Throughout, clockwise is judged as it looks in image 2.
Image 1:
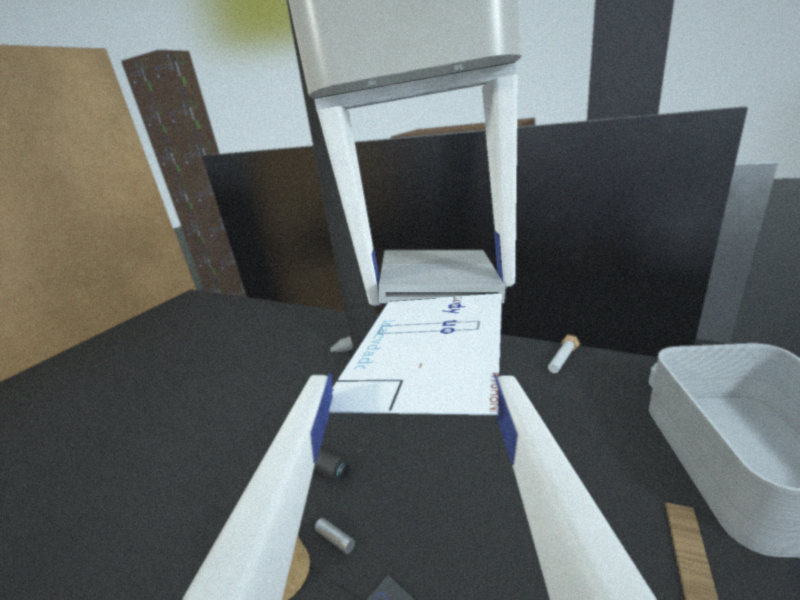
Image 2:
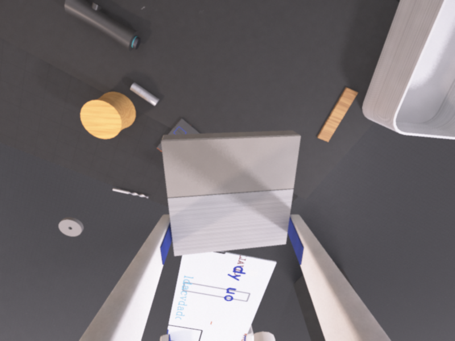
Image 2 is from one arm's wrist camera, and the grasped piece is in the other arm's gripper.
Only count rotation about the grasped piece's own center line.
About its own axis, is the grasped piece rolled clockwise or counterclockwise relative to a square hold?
Clockwise
